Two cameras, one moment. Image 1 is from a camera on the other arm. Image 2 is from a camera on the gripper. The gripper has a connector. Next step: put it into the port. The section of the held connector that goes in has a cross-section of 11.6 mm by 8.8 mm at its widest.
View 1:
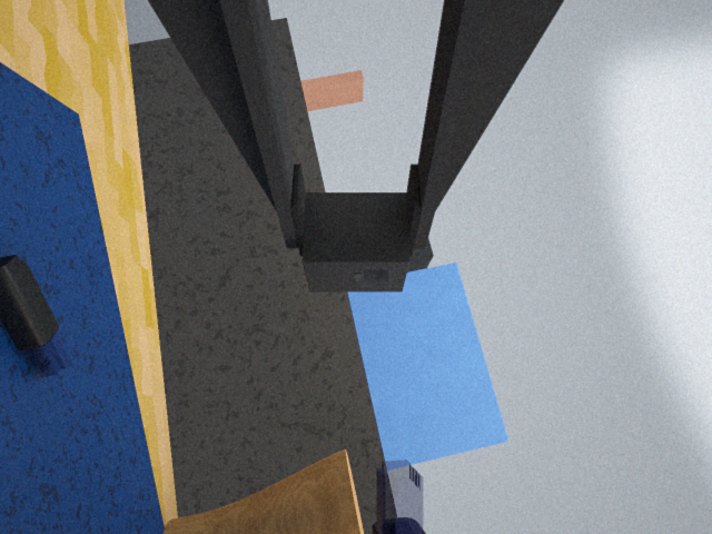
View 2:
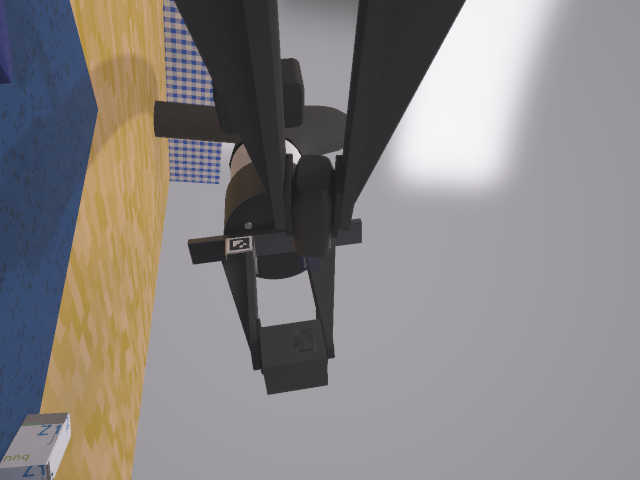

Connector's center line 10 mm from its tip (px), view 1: (401, 511)
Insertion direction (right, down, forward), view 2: [0.03, 0.77, 0.64]
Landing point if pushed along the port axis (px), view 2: (316, 339)
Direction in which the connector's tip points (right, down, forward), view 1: [0.00, -1.00, 0.05]
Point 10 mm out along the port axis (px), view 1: (378, 312)
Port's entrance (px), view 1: (377, 278)
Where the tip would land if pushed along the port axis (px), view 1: (394, 278)
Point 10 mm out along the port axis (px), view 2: (304, 325)
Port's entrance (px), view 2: (305, 340)
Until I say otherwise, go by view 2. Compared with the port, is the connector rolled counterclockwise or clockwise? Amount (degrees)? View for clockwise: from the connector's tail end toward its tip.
Clockwise, 12°
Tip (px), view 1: (401, 468)
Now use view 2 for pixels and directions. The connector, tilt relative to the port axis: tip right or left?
Left
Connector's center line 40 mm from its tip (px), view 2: (313, 193)
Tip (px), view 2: (311, 256)
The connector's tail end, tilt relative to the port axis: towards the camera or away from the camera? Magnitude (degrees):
Towards, 21°
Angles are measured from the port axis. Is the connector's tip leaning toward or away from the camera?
It's leaning away from the camera.
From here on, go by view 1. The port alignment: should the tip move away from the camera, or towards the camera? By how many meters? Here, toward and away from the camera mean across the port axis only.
Towards, 0.0007 m
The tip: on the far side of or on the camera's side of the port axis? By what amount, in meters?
Far side, 0.0007 m
